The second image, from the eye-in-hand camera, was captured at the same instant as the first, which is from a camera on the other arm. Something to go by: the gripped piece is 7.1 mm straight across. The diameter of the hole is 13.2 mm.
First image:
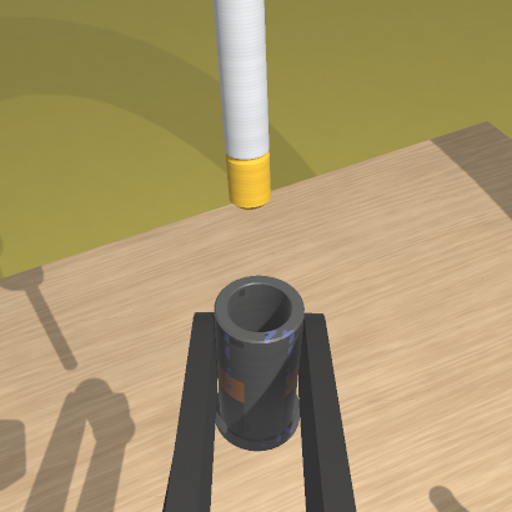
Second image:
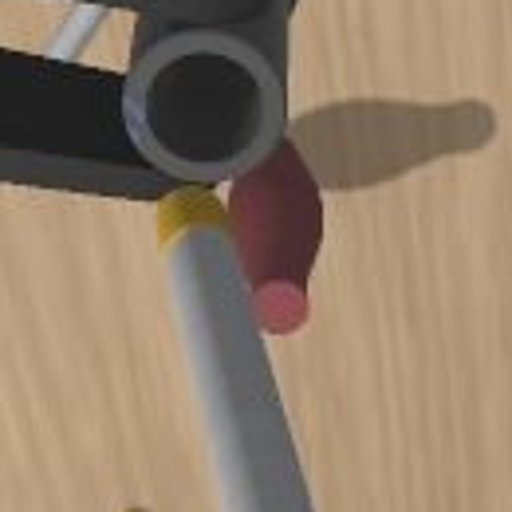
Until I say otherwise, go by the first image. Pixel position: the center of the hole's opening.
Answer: (259, 306)
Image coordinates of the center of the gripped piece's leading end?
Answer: (250, 201)
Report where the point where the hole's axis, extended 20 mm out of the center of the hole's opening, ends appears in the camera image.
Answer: (260, 233)
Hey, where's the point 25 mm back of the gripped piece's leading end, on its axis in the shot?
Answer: (241, 53)
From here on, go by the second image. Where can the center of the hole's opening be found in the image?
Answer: (205, 109)
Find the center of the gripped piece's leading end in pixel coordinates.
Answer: (189, 213)
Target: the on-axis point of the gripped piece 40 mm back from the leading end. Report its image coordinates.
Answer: (246, 432)
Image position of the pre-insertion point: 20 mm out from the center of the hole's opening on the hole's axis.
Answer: (197, 193)
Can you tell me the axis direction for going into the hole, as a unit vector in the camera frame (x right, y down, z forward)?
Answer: [0.02, -0.62, 0.78]
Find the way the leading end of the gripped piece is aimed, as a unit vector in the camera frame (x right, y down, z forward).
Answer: [-0.15, -0.61, 0.78]
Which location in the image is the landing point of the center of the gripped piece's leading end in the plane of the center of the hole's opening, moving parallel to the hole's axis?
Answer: (200, 91)
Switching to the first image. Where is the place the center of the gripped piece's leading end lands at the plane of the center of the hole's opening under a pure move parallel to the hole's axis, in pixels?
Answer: (249, 310)
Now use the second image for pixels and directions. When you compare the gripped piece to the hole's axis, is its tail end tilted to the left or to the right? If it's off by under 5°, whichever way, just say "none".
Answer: right
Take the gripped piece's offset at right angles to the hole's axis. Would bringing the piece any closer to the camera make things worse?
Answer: Yes
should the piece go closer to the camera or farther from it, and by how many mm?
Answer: farther from the camera, 2.1 mm
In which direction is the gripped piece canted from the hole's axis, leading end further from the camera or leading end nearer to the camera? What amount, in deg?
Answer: further, 2°
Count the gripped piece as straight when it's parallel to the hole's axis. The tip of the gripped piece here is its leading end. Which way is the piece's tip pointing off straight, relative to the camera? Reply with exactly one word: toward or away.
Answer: away
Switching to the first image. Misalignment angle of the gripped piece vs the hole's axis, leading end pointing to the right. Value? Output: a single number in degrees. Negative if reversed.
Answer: 3
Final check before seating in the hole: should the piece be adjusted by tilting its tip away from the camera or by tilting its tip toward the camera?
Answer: It should be adjusted by tilting its tip 9° away from the camera.
